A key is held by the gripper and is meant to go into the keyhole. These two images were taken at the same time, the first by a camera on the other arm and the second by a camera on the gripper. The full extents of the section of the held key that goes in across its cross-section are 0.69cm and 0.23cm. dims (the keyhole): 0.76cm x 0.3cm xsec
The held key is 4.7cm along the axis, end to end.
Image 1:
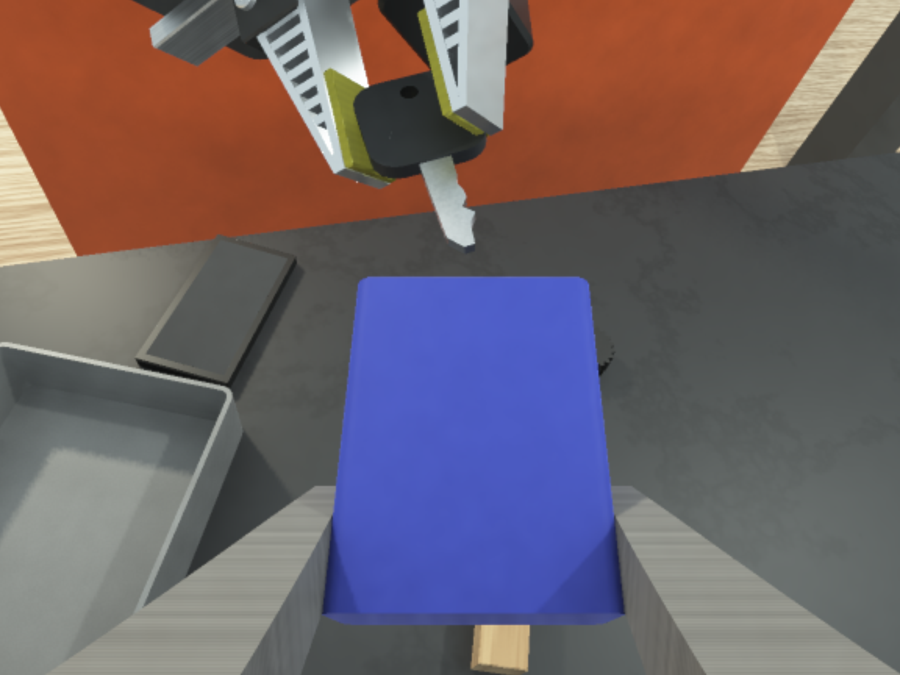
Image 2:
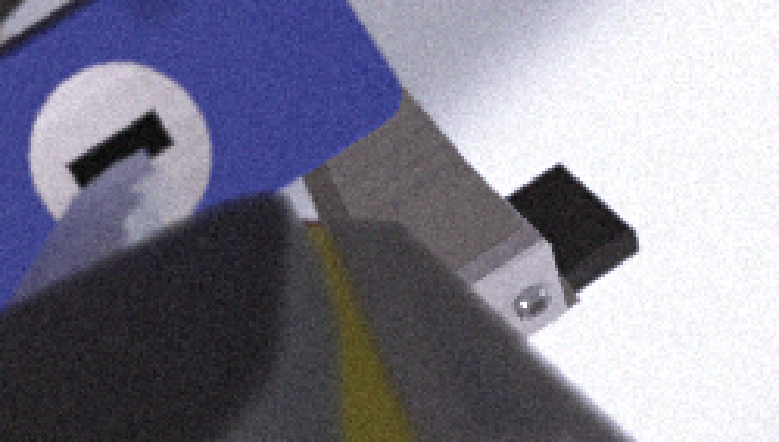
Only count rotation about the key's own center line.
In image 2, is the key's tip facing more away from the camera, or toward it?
Away
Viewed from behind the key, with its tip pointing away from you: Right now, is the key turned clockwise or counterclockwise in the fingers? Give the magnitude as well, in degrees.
Counterclockwise, 31 degrees
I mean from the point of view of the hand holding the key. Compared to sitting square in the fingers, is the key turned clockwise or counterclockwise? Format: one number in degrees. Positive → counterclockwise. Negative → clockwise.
31
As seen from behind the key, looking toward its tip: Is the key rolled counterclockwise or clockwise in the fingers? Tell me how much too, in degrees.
Counterclockwise, 31 degrees
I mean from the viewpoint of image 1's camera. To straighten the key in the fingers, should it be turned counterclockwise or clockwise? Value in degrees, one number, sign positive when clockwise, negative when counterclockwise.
-31
